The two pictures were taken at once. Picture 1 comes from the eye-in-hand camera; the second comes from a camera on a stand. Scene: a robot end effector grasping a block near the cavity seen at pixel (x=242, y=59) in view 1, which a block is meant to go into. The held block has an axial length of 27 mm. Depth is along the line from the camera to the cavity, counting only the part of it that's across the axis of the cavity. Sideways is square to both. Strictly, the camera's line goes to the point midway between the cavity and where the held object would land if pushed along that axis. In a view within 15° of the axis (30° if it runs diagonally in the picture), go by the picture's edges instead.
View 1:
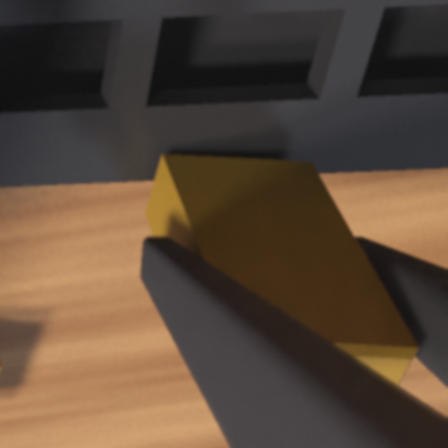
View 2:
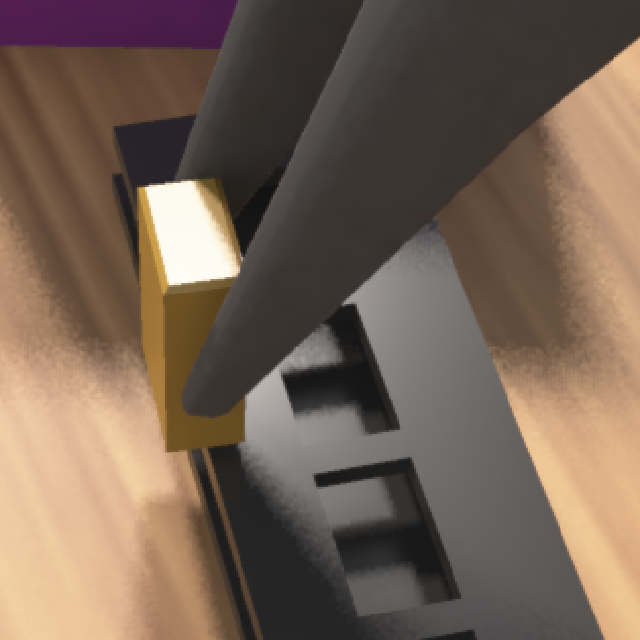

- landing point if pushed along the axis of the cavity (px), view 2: (192, 401)
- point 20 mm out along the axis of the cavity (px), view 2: (346, 261)
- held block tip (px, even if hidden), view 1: (224, 183)
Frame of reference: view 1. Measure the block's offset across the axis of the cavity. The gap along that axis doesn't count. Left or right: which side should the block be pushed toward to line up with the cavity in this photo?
right
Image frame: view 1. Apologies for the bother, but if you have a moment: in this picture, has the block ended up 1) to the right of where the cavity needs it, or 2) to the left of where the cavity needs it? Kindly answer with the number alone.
2
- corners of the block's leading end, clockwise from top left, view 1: (165, 155), (300, 162), (281, 211), (151, 204)
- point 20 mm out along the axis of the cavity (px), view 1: (333, 182)
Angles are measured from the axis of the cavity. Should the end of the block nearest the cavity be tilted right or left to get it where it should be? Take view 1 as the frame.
left
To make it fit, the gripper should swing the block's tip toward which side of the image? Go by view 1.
Left
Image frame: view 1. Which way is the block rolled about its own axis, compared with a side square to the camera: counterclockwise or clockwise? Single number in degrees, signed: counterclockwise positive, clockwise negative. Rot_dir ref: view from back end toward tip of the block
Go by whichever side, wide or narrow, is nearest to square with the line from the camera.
-30.8
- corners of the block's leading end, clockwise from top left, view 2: (150, 353), (213, 345), (237, 441), (171, 450)
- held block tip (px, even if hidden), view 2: (192, 397)
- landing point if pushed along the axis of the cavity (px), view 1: (221, 179)
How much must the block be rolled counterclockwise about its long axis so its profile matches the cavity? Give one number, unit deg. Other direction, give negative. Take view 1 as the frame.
3.2
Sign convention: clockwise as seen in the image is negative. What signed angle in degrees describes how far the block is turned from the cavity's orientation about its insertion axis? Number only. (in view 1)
-3.2
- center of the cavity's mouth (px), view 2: (330, 372)
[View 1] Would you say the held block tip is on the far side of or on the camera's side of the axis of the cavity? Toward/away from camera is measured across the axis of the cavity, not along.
far side
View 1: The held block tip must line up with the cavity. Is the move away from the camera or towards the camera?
towards
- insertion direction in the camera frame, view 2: [-0.03, 0.63, 0.78]
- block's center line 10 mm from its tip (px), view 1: (253, 247)
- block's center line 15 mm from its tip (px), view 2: (192, 307)
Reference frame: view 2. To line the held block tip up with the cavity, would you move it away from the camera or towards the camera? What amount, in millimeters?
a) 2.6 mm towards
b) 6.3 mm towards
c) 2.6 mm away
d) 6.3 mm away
d
